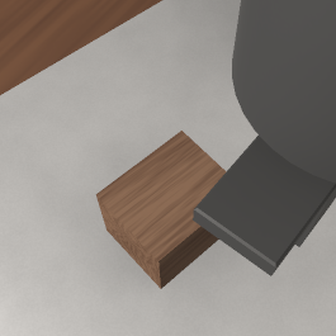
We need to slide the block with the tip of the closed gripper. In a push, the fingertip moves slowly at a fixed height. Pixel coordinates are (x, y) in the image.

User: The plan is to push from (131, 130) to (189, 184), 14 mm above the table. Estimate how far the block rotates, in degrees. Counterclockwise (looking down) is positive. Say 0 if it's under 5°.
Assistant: -22
